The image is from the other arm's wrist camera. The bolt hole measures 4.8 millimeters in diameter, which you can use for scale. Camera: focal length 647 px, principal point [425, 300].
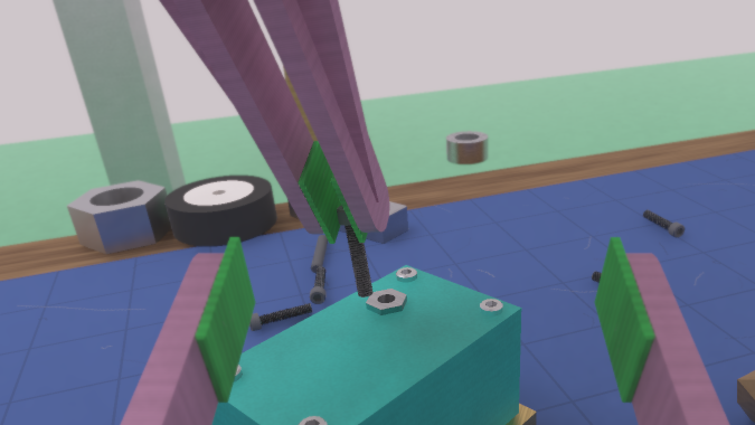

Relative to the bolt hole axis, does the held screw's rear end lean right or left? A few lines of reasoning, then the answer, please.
Leading end at [365, 294]
10 mm back along its center line: [358, 257]
If it were straight, that would be at [361, 258]
The difference has a component of 2.8 px left
At about 4.1 px/mm, that's 2.8 / 4.1 = 0.7 mm
Its rear end leans asin(0.7 / 10) = 4° that way, so its leading end points right
Answer: left
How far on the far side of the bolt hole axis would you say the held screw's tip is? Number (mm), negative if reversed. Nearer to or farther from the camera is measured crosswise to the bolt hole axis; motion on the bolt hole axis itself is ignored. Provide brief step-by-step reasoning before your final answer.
Leading end at [365, 294], bolt hole at [386, 298]
Gap along the axis ≈ 4.6 mm
Pushed straight in, it lands at [367, 309]
Its miss has a component of 8.8 px closer to the camera
Scale that way ≈ 1.93 px/mm
Offset = 8.8 / 1.93 = 4.6 mm
Answer: -4.6
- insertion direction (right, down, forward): [0.05, 0.86, 0.50]
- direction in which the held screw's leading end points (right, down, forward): [0.13, 0.89, 0.44]
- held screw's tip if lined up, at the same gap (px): [384, 283]
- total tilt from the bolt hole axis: 6°
